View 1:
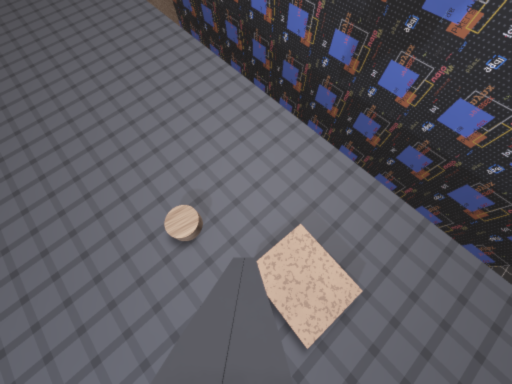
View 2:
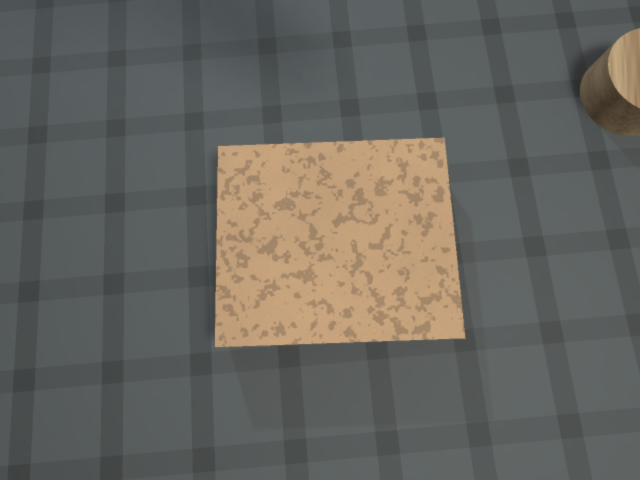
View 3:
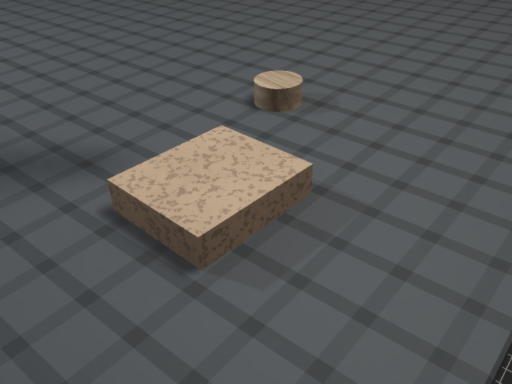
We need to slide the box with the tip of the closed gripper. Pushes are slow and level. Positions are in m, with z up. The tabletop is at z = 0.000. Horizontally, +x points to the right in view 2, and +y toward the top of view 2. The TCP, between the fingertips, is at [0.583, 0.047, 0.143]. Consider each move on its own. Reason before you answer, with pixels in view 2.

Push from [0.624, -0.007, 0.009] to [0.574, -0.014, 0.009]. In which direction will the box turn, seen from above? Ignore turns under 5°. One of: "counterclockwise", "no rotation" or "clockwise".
Center of mass: [334, 242]
Path: [517, 268] to [400, 286]
Looking along the push, its line passes 0.023 m left of the center of mass.
Pushing on the left turns it clockwise.
Answer: clockwise

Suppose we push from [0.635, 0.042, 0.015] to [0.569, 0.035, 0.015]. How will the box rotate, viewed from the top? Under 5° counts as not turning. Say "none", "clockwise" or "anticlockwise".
Center of mass: [334, 242]
Path: [539, 155] to [388, 171]
Looking along the push, its line passes 0.028 m right of the center of mass.
Pushing on the right turns it counterclockwise.
Answer: anticlockwise

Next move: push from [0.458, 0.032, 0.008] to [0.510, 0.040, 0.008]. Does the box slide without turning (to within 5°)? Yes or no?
Center of mass: [334, 242]
Path: [140, 185] to [255, 167]
Looking along the push, its line passes 0.041 m left of the center of mass.
Pushing on the left turns it clockwise.
Answer: No
